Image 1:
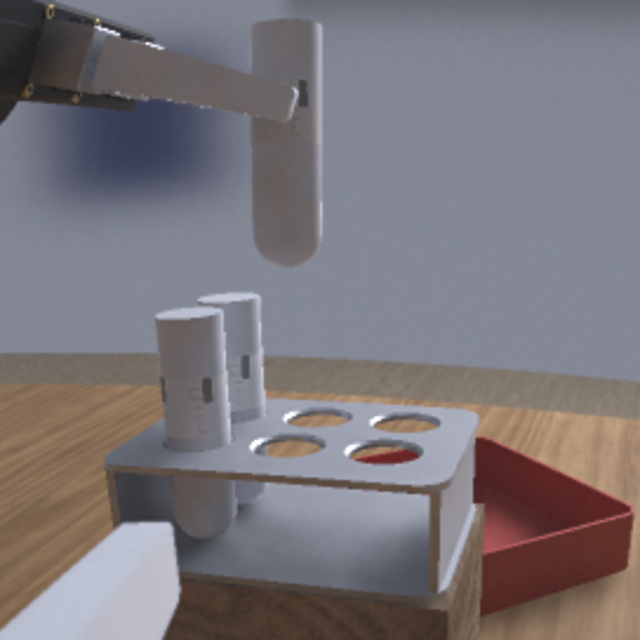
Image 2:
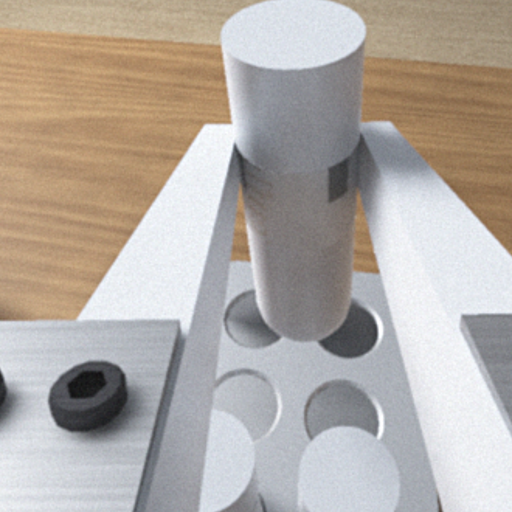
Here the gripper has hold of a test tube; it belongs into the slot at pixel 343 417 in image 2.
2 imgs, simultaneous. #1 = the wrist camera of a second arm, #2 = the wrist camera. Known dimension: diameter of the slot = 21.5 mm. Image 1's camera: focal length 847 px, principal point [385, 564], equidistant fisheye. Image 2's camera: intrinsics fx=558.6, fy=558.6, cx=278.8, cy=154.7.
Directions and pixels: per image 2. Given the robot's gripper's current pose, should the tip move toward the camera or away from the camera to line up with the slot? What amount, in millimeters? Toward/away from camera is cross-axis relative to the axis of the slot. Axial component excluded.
Away, 2 mm

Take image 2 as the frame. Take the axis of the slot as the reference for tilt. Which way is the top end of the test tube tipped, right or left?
It's tipped left.

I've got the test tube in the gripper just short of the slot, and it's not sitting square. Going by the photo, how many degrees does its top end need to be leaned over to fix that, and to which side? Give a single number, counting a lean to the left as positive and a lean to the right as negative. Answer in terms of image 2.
-2°

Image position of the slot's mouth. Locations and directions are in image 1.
[288, 445]

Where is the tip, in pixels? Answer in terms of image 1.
[288, 266]

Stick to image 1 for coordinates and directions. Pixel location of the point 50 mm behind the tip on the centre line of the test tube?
[285, 102]

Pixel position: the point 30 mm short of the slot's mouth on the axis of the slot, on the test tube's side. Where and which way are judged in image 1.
[283, 348]

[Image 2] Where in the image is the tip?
[304, 318]

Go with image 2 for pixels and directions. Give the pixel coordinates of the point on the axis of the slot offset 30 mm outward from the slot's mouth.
[350, 366]

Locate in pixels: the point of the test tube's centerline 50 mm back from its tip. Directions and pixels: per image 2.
[298, 155]

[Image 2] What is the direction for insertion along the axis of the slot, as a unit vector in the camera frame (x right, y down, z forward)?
[0.02, 0.75, 0.66]

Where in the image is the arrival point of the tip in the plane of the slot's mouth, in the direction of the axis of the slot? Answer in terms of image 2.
[302, 419]

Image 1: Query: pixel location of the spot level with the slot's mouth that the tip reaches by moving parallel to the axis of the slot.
[294, 433]

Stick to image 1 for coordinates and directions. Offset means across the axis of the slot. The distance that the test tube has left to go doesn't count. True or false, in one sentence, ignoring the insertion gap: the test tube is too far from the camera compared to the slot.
True, it is too far from the camera.
